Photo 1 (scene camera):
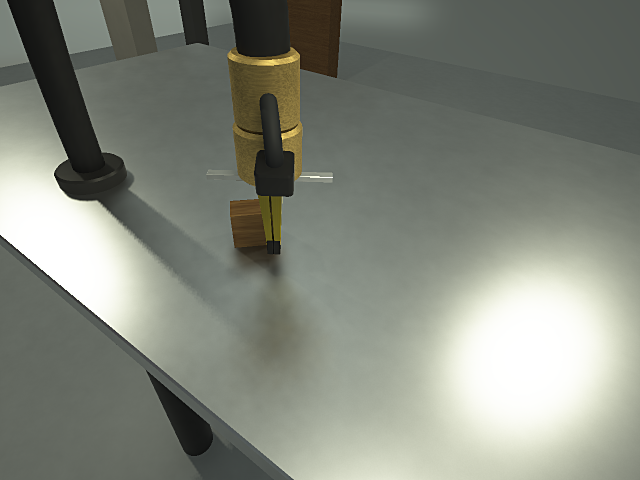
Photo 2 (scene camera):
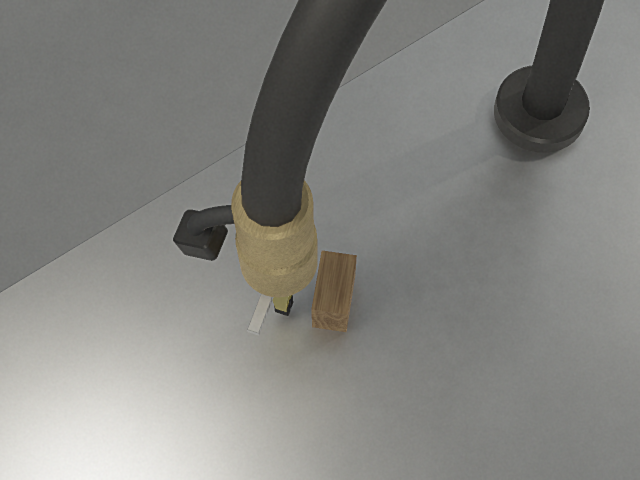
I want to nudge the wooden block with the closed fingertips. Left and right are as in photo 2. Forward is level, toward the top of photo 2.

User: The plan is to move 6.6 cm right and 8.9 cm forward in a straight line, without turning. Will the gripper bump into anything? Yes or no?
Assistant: Yes
